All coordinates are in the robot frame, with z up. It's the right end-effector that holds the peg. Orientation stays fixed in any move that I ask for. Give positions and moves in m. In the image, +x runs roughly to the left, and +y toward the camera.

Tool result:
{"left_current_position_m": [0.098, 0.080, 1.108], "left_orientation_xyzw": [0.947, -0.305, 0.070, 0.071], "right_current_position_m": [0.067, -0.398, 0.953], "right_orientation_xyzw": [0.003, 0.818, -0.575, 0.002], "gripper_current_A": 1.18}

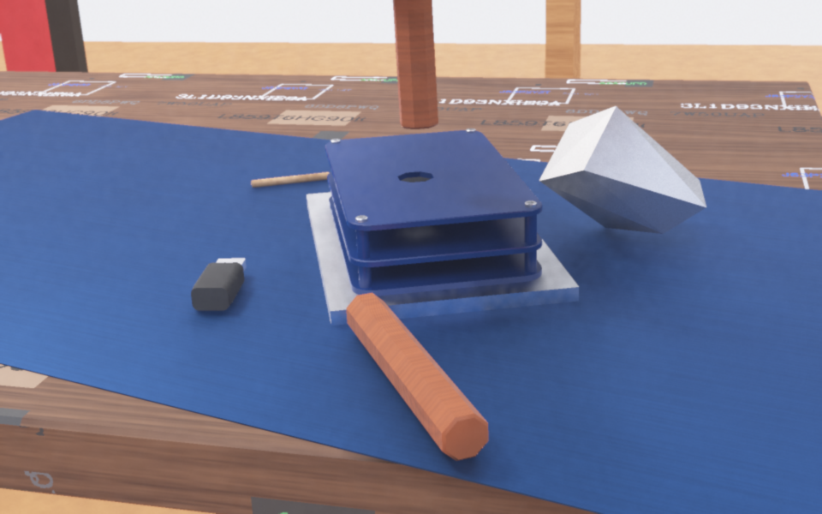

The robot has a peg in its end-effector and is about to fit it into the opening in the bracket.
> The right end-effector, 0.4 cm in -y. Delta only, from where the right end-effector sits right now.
[0.000, -0.004, 0.000]
